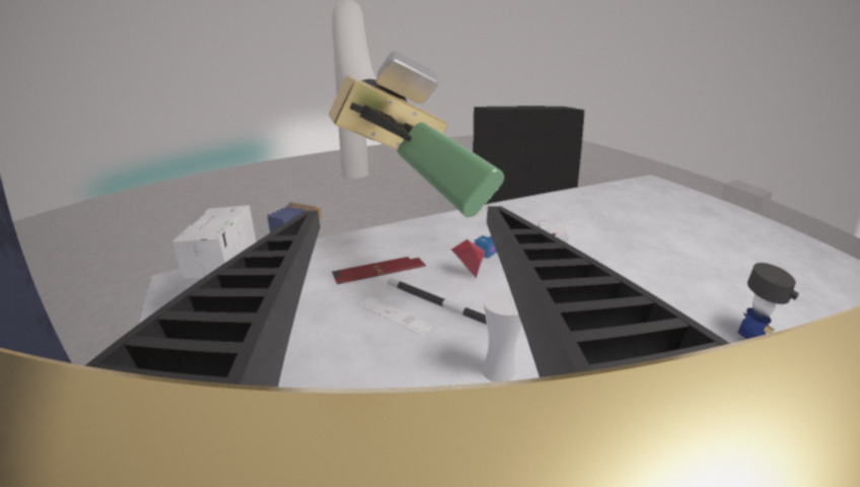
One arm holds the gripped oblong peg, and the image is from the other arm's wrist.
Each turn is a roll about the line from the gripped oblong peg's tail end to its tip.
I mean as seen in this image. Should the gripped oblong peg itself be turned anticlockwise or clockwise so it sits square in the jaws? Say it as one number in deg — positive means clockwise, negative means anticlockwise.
-13.5
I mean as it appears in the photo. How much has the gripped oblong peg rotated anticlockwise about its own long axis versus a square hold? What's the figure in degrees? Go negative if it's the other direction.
-13.5
